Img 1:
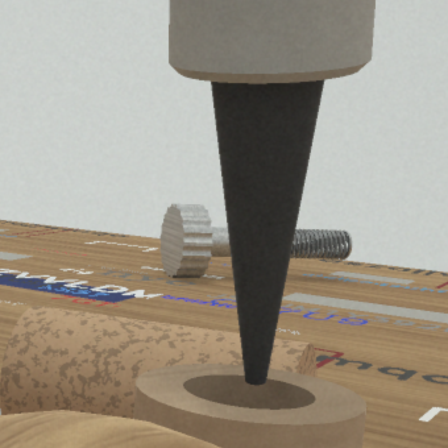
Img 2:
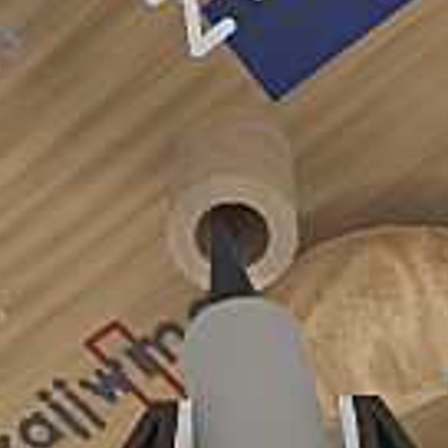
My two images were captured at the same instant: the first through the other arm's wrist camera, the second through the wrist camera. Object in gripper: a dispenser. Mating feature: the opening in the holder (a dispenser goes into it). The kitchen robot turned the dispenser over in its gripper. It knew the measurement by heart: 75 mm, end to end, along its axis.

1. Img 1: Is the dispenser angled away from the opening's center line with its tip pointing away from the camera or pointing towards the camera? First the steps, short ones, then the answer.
If it were straight, the dispenser would be seen about 76° from end-on
It's seen about 66° from end-on
Its back end leans 76 - 66 = 10° towards the camera, so its tip points away from the camera
Answer: Away
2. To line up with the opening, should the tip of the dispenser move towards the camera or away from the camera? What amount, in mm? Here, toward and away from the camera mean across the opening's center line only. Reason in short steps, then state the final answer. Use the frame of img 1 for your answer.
Img 1: tip at (255, 380), opening at (248, 391)
Img 2: tip at (218, 225), opening at (232, 236)
Let g be the gap along the axis, d the offset away from img 1's camera, and s the offset to the right in img 1
s ≈ 0.6 mm
In img 1 it looks 1.2 mm out along the axis: 0.97 g + 0.25 d = 1.2
In img 2 it looks -2.5 mm across the axis (right is positive): -0.87 d + 0.5 s = -2.5
Solving: g = 0.4 mm, d = 3.2 mm
Answer: Towards, 3.2 mm
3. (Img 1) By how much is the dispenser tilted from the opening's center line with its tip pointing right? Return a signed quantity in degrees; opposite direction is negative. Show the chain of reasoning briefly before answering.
Tip at (255, 380)
30 mm back along its center line: (266, 100)
If it were straight, that would be at (281, 96)
The difference has a component of 14.5 px left
At about 10.35 px/mm, that's 14.5 / 10.35 = 1.4 mm
Its back end leans asin(1.4 / 30) = 3° that way, so its tip points right
Answer: 3
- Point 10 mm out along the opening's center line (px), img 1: (256, 297)
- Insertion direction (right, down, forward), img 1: [-0.04, 0.98, 0.17]
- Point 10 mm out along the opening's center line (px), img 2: (231, 262)
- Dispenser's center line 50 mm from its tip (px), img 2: (255, 416)
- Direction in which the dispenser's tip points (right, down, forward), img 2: [-0.14, -0.64, 0.75]
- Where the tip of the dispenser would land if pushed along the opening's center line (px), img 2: (218, 224)
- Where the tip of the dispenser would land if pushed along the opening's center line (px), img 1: (255, 384)
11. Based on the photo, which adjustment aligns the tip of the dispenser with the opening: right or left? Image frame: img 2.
Right
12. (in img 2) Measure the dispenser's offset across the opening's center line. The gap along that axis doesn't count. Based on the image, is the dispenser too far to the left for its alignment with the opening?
Yes
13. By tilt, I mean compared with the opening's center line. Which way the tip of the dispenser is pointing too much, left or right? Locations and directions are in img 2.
It points too much to the left.
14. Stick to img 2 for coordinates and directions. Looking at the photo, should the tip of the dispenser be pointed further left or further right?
It should be pointed further right.
